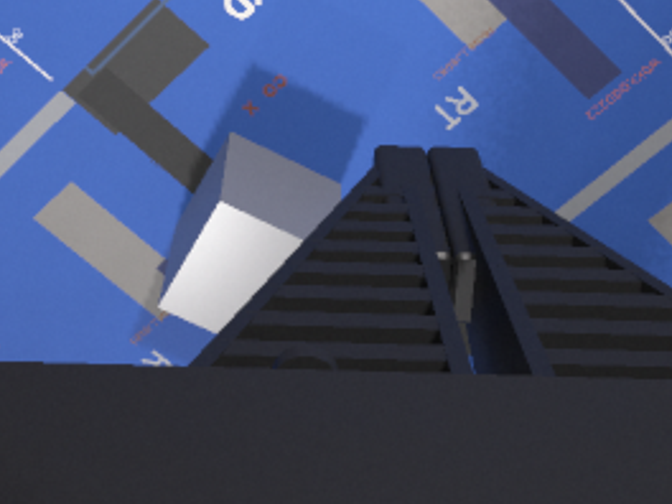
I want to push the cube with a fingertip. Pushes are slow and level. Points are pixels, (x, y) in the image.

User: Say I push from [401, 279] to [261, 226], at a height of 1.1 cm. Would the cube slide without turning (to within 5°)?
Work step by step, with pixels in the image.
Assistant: In the image, it goes mostly left.
The center of mass is at [254, 242]. Projected to the push's height, it's at [255, 223].
The push's line passes through the center of mass.
Pushing left, through the center of mass, slides it with almost no turn.
Answer: Yes
